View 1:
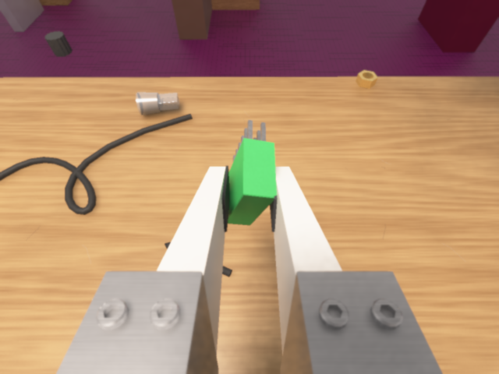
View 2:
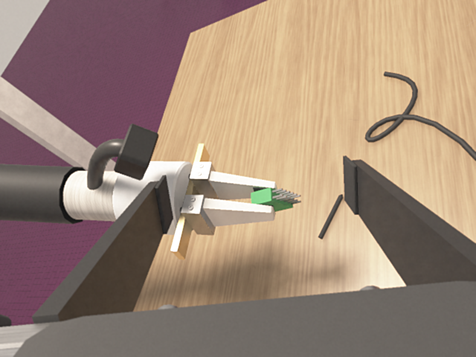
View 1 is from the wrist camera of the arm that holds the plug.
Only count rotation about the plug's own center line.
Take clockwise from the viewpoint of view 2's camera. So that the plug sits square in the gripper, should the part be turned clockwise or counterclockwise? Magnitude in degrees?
15° clockwise
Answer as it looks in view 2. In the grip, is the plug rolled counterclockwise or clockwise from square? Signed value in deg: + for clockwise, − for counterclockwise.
-15
